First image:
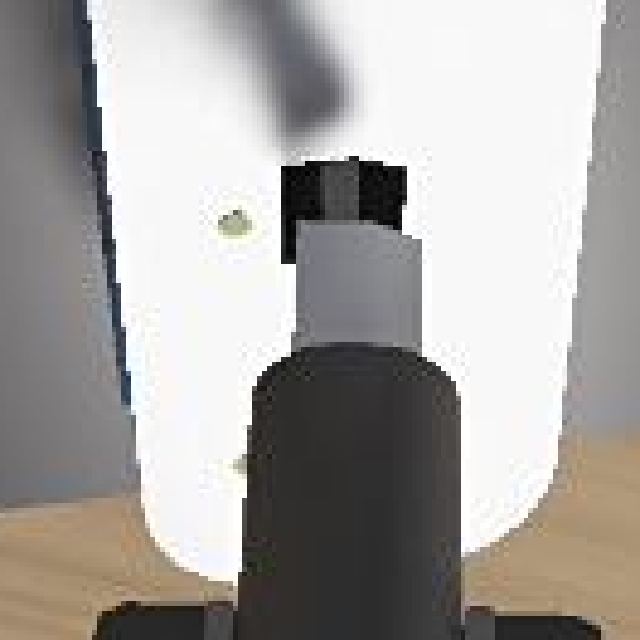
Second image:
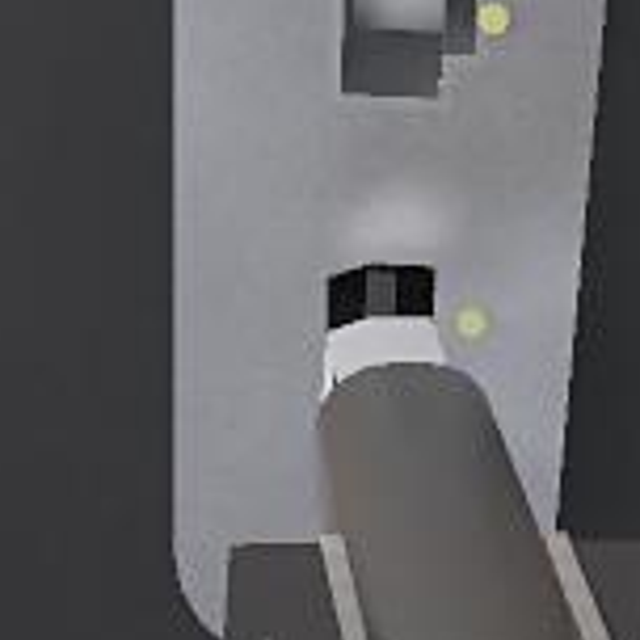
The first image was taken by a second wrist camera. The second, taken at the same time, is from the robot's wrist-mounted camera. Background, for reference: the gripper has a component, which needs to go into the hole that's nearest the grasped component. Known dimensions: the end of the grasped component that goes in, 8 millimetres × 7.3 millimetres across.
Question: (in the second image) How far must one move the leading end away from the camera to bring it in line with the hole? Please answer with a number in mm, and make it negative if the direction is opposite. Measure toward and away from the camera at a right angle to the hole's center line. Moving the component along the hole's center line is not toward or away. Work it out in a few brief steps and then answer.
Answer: The second image: leading end at (374, 366), hole at (379, 316)
The first image: leading end at (359, 267), hole at (343, 209)
Let g be the gap along the axis, d the offset away from the second image's camera, and s the offset to the right in the second image
s ≈ 0.0 mm
In the second image it looks 3.6 mm out along the axis: 0.44 g + 0.9 d = 3.6
In the first image it looks 3.6 mm out along the axis: 0.71 g - 0.69 d - 0.14 s = 3.6
Solving: g = 6.1 mm, d = 1.0 mm
Answer: -1.0

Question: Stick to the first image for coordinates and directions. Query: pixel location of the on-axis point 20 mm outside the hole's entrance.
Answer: (399, 460)

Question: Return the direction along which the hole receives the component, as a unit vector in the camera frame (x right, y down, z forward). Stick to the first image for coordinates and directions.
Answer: [-0.15, -0.76, 0.64]

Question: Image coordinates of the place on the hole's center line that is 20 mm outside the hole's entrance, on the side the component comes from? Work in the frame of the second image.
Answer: (366, 450)

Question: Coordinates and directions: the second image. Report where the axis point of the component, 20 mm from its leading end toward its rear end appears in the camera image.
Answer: (419, 517)

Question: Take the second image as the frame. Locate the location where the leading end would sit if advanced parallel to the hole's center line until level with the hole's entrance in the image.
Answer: (378, 328)

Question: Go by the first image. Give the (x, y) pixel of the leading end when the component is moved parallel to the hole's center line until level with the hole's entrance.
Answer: (343, 197)

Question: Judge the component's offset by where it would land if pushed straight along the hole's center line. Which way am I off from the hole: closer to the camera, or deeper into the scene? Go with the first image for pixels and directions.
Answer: Closer to the camera.

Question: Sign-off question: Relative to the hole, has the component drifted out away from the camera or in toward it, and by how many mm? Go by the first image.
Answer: In toward the camera, 1.0 mm
